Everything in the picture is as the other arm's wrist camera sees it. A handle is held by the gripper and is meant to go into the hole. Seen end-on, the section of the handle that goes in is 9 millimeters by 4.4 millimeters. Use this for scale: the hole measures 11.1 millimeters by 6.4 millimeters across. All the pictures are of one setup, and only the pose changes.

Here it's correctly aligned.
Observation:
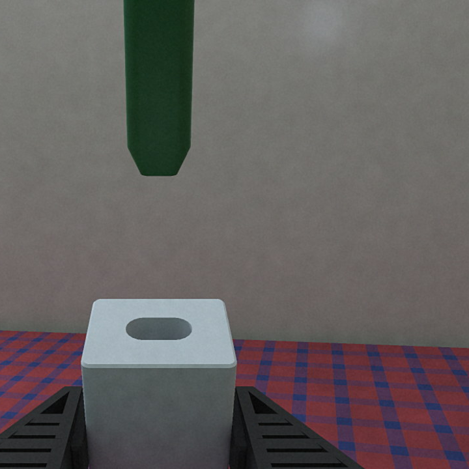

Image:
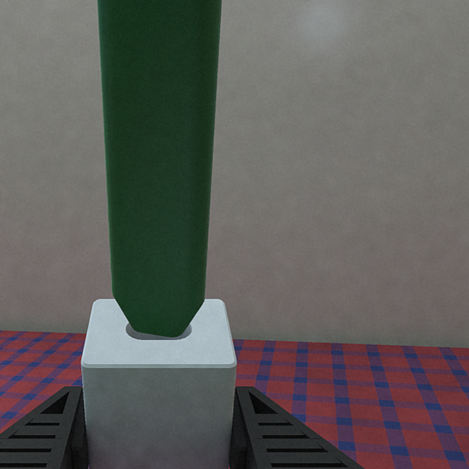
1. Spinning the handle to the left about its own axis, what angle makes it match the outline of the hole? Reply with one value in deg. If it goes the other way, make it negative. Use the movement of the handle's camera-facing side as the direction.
-13
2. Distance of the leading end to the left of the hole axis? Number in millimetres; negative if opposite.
0
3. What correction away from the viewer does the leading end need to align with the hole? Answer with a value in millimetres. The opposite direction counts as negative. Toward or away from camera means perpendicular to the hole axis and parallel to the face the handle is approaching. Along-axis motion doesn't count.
29
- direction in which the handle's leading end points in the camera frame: [0.00, 0.87, 0.50]

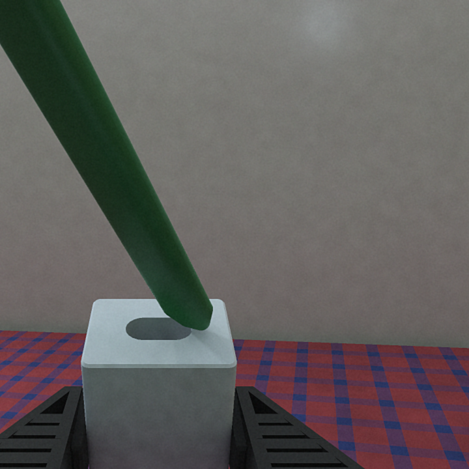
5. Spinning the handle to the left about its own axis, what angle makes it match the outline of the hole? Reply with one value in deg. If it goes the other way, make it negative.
-33
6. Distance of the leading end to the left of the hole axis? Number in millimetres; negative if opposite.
-6
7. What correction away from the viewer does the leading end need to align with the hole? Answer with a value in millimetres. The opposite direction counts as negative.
-1
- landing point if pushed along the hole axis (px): (195, 326)
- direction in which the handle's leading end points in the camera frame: [0.35, 0.67, 0.66]

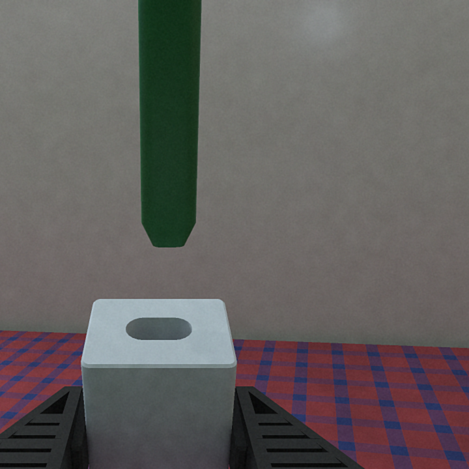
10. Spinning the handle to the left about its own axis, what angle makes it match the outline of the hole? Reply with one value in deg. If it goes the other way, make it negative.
1
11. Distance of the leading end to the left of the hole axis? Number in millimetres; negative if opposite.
-2
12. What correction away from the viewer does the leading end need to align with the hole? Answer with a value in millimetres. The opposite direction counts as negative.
-6
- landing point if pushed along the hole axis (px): (167, 308)
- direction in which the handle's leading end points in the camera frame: [0.00, 0.93, 0.36]

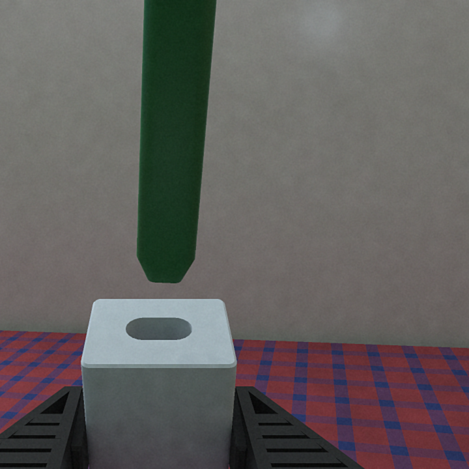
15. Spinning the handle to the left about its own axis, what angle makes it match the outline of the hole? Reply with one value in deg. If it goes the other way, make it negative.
0
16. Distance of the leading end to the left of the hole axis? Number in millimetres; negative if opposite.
-1
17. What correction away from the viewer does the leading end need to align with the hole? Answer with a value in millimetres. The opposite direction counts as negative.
1
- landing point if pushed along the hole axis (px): (164, 332)
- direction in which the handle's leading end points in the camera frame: [-0.04, 0.90, 0.42]

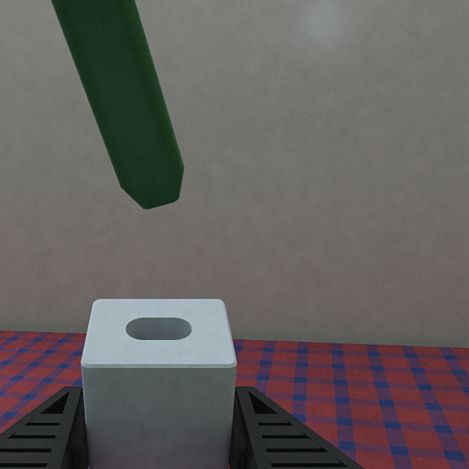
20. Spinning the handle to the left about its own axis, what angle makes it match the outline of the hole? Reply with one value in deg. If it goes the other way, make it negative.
0
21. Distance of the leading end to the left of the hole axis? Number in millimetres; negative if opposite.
0
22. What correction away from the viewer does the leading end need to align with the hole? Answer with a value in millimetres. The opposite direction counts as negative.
5
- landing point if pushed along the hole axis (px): (160, 348)
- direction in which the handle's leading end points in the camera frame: [0.29, 0.82, 0.49]

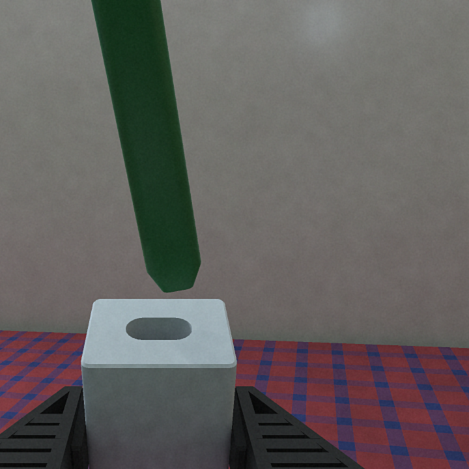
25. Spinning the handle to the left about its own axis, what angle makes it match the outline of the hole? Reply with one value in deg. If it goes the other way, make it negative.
3
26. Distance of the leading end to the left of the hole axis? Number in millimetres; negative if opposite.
-3
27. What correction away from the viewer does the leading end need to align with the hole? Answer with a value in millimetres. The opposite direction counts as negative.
-3
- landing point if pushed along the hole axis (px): (177, 320)
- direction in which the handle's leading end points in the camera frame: [0.17, 0.90, 0.41]

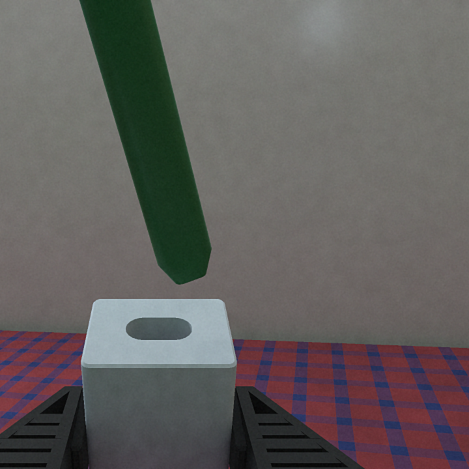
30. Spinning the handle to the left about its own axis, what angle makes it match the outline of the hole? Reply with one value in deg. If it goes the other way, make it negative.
14
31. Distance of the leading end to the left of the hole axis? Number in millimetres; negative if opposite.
-5
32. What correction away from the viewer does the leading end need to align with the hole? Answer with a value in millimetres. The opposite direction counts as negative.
-1
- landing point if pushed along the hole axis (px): (189, 324)
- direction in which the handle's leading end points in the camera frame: [0.25, 0.88, 0.40]
